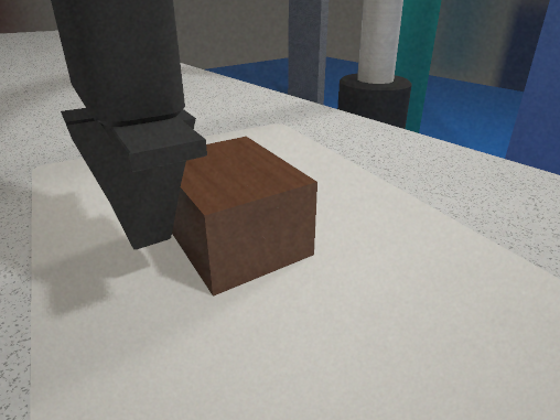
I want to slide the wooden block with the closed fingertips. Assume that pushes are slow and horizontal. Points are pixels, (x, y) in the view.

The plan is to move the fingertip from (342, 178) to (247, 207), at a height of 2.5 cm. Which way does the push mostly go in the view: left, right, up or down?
left

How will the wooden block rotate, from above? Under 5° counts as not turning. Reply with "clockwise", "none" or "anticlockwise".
clockwise
